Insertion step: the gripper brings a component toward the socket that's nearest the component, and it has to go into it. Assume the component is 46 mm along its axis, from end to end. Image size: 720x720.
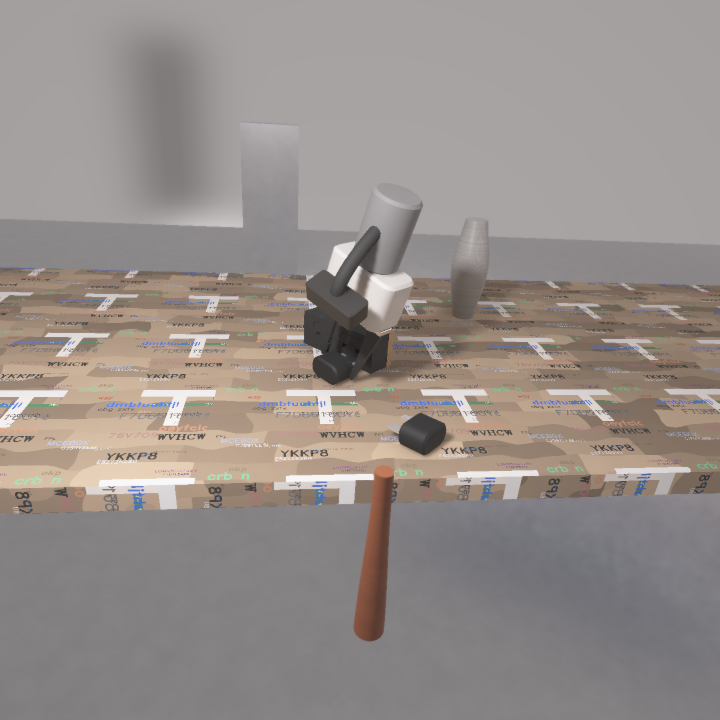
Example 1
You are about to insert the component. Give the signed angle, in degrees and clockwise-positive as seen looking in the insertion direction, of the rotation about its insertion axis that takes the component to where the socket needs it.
-8°

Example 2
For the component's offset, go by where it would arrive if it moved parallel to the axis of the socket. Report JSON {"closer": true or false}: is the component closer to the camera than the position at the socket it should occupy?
{"closer": true}

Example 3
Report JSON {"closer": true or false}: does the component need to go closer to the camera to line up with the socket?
{"closer": false}

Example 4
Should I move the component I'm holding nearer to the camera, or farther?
I should move it farther.

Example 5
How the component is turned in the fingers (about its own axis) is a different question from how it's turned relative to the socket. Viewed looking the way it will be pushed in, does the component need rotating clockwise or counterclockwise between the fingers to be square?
clockwise

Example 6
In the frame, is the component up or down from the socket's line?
It's down from the line in the frame.
